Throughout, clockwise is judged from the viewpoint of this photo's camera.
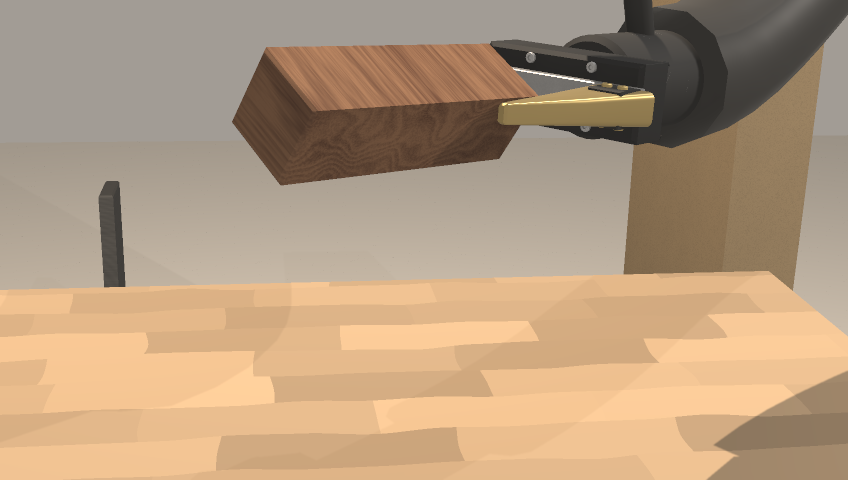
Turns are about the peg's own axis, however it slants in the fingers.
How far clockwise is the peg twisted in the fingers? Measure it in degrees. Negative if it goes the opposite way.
31
